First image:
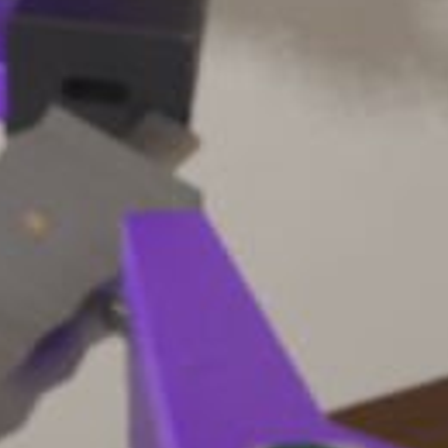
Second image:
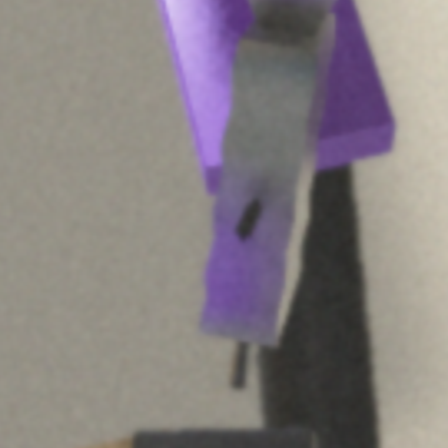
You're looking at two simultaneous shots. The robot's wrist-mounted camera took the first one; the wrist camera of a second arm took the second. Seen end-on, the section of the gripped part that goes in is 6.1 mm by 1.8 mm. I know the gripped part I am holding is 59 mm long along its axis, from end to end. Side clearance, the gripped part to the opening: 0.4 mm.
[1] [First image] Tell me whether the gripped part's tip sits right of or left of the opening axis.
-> right

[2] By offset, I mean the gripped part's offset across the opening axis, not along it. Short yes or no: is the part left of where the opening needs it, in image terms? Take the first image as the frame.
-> No

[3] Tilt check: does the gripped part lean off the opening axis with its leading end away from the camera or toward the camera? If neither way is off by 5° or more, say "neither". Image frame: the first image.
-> toward

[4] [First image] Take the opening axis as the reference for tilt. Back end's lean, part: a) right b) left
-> b

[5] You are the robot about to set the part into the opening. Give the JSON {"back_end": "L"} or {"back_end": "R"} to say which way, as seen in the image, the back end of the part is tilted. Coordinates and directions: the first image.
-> {"back_end": "L"}
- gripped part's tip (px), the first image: (176, 130)
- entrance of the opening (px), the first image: (95, 91)
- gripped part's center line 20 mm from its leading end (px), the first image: (33, 255)
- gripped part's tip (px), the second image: (241, 375)
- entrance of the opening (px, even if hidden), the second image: (231, 430)
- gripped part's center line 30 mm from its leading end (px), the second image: (285, 63)
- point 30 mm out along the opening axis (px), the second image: (233, 92)
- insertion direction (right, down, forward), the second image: [0.02, 0.97, -0.26]
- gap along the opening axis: 5 mm
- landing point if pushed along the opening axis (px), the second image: (241, 433)
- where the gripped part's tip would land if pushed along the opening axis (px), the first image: (180, 102)

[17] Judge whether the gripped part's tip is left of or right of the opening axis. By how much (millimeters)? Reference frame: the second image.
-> right, 1 mm

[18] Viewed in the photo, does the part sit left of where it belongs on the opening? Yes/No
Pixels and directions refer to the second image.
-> No

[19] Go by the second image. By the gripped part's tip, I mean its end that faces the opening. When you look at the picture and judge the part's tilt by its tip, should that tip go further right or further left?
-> The tip should go further right.
